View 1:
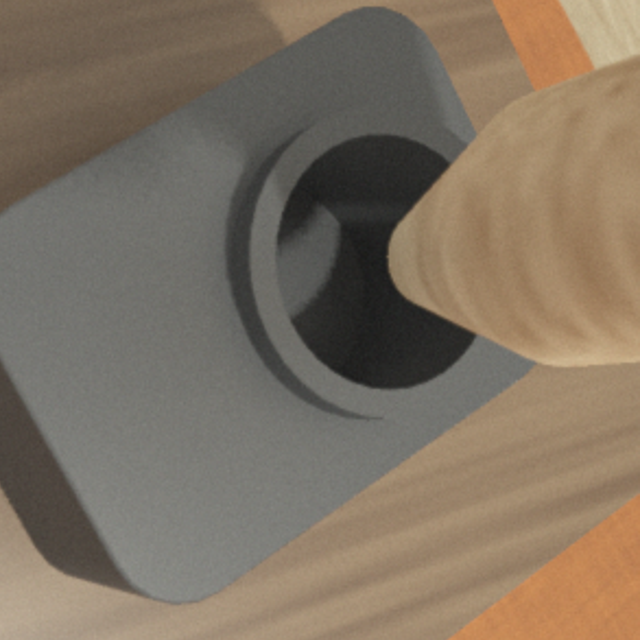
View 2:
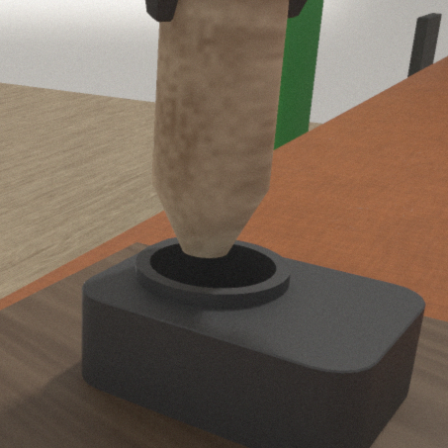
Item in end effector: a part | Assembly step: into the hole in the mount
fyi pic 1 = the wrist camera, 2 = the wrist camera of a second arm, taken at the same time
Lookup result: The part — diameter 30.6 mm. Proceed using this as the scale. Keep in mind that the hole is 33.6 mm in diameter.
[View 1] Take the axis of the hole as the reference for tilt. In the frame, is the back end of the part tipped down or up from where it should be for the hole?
down
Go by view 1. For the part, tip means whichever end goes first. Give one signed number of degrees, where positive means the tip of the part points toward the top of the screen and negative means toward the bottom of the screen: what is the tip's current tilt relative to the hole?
2
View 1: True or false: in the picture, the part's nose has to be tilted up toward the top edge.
False
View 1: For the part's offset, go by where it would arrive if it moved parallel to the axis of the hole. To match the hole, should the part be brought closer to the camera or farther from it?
Closer
